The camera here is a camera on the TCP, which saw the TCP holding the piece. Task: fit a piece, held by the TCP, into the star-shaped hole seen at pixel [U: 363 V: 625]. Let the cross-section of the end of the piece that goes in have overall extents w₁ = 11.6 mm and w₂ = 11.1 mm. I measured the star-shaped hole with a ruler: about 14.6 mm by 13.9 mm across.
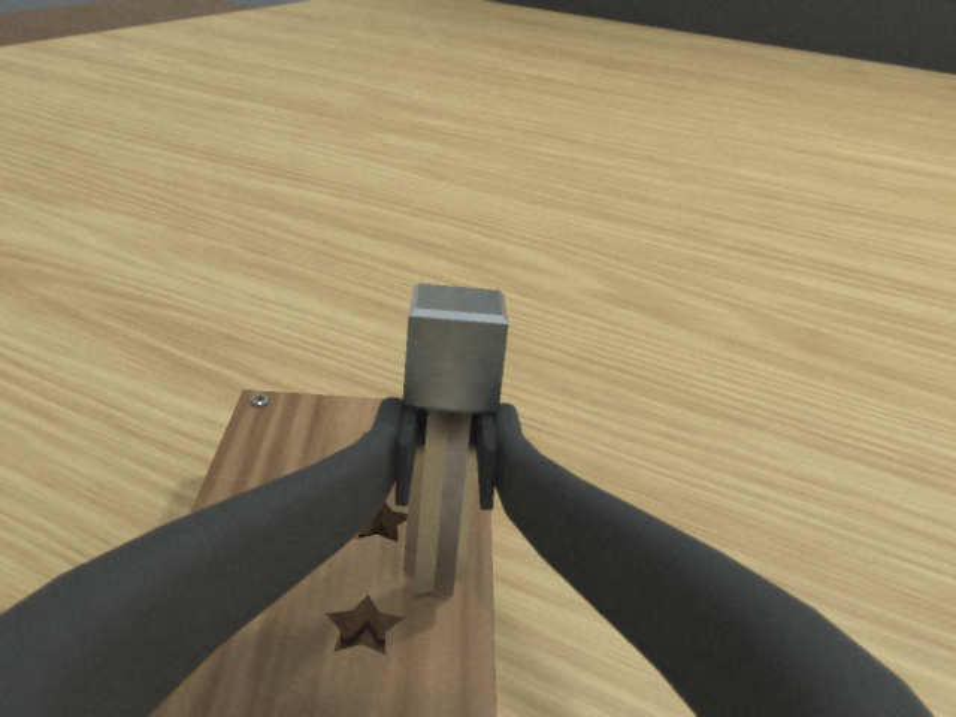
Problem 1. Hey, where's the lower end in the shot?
(433, 579)
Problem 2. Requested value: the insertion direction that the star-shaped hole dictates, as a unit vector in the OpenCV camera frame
[-0.08, 0.86, 0.51]
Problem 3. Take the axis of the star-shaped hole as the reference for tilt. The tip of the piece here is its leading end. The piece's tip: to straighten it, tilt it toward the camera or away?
Away, by 8.8°.
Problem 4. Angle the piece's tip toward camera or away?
away
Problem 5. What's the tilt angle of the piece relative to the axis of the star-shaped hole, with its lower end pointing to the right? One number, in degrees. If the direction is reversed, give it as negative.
-1.3
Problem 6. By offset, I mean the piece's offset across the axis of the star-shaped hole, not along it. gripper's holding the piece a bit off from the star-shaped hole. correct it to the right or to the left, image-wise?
to the left
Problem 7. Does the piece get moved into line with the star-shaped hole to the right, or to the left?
left
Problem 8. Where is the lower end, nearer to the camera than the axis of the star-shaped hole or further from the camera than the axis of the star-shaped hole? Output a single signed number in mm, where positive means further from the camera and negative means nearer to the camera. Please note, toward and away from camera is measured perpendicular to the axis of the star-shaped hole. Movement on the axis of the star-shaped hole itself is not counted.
8
